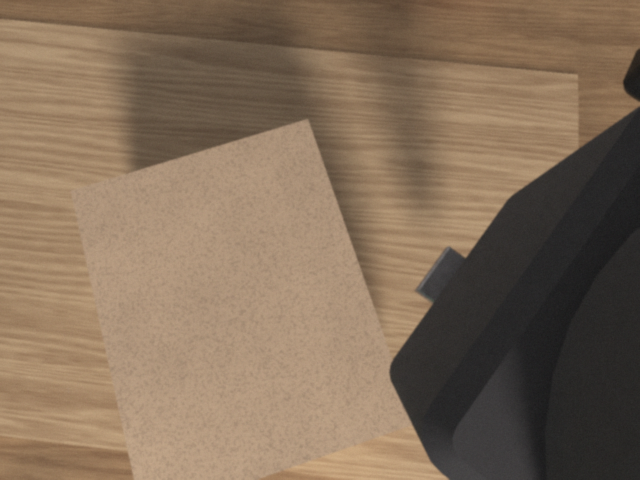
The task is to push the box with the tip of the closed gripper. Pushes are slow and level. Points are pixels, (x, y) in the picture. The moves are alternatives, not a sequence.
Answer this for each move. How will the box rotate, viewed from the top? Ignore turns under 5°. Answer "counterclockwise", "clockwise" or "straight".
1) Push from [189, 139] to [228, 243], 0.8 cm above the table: straight
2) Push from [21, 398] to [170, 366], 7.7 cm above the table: counterclockwise
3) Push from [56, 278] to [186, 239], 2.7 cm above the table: clockwise
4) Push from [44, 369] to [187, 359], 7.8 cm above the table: counterclockwise
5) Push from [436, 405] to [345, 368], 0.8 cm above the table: clockwise
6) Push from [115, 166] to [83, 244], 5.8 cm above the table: counterclockwise
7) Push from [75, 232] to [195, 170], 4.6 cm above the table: clockwise
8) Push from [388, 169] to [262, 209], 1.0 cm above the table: counterclockwise
